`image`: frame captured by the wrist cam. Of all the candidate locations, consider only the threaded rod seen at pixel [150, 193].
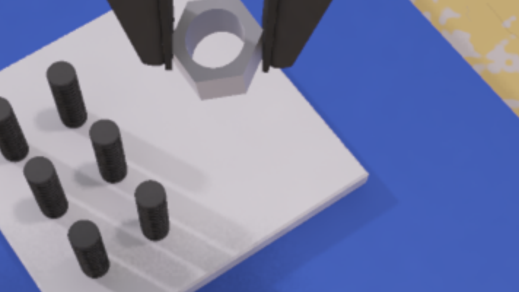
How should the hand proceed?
Swing the held hex nut's tail end 9° right and 13° farther from the camera, pivoting on its bottom. Shift the held hex nut 12 mm left and 7 mm farther from the camera. Then slide it straight on.
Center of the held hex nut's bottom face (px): (220, 59)
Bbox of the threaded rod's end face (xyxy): [134, 179, 165, 207]

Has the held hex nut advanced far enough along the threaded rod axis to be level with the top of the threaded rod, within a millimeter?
No
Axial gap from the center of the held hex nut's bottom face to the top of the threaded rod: 42 mm
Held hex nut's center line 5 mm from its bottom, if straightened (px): (220, 28)
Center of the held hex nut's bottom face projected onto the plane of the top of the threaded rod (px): (216, 224)
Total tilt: 16°
